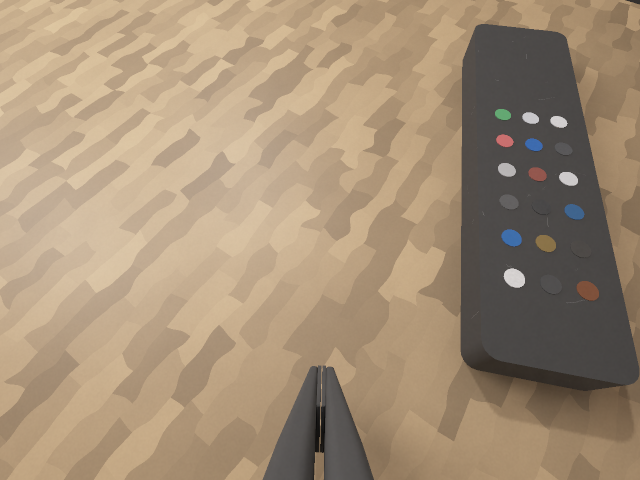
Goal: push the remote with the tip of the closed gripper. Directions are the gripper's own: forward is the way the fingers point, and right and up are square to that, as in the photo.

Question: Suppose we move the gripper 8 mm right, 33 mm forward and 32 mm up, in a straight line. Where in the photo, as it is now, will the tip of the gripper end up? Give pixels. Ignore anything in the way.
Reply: (345, 256)

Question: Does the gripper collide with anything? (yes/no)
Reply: no
